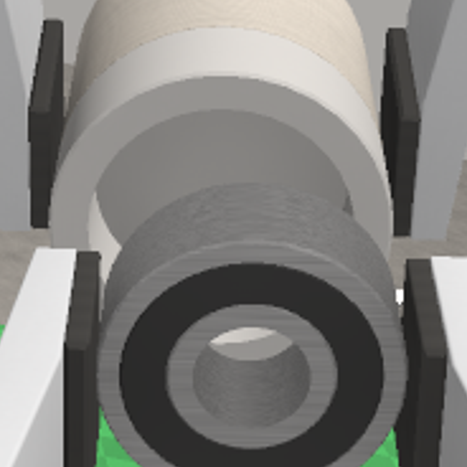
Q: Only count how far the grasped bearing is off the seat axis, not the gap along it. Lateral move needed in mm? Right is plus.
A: -3.0 mm

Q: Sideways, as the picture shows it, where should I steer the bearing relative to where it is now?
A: Further left

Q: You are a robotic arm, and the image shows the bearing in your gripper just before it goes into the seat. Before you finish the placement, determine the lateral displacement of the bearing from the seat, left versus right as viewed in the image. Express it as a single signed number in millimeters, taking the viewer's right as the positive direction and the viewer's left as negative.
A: +3.0 mm

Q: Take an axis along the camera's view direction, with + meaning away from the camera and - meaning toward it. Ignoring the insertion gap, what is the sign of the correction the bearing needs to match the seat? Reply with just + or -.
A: +

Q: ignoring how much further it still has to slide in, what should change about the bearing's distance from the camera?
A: make it farther

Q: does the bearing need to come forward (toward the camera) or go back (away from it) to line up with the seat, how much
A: back, 3.2 mm
